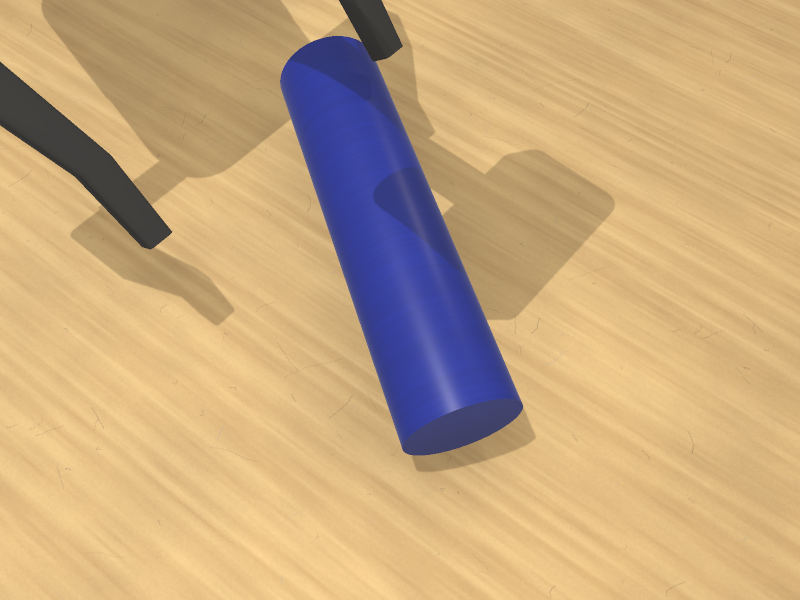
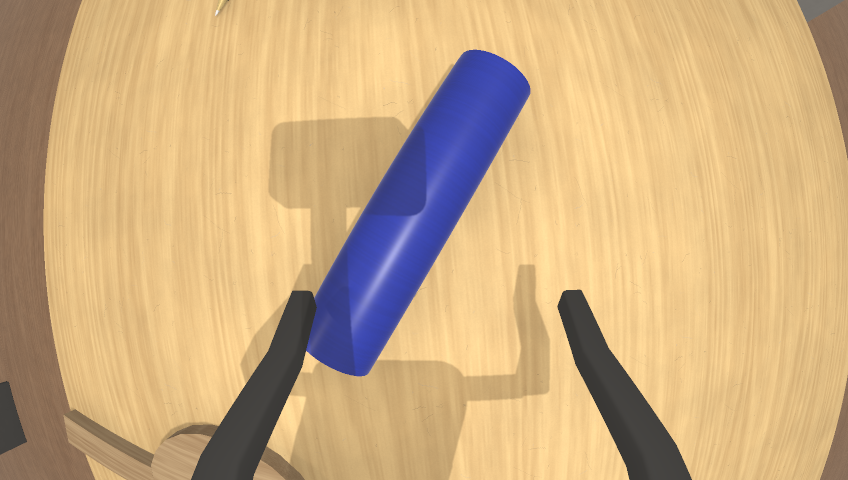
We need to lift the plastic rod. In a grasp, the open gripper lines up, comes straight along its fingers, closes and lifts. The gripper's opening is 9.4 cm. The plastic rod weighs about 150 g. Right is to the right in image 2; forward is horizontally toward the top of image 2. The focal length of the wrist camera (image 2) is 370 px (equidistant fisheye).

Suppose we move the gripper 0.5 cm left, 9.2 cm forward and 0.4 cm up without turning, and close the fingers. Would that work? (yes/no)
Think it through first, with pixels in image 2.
Open fingertips: (309, 68) and (542, 69)
Their height above the table: 4.8 cm
Way in: clear.
Between the pads: nothing. They close 0.9 cm short of it.
Answer: no

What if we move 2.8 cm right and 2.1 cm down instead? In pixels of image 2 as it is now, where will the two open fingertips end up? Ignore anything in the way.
(391, 294) and (597, 291)

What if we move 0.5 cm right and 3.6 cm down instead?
(345, 291) and (541, 290)

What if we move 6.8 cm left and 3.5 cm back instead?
(179, 369) and (384, 390)
